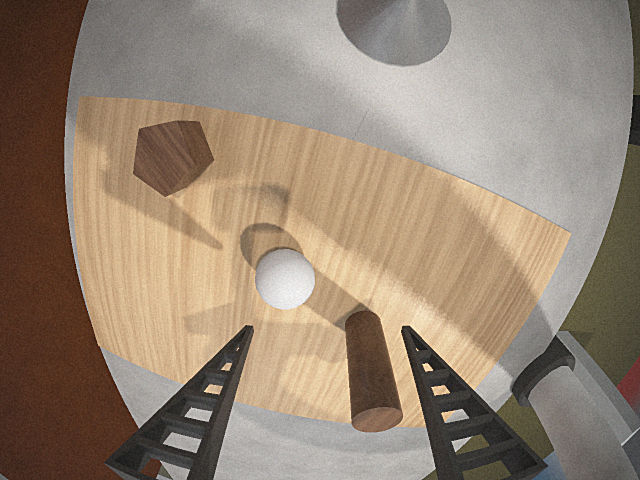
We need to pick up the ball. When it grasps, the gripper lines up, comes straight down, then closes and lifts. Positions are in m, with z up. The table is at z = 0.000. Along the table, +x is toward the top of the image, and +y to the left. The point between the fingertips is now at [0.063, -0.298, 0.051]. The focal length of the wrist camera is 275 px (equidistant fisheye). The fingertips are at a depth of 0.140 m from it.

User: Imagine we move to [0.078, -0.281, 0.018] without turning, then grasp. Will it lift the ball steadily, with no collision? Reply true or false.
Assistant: true

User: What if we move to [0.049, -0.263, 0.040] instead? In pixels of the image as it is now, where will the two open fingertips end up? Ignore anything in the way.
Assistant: [208, 329] and [336, 335]

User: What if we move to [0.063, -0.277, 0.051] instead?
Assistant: [217, 325] and [362, 330]

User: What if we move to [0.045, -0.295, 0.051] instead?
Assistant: [253, 351] and [391, 352]

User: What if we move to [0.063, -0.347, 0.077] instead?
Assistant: [347, 367] and [498, 351]
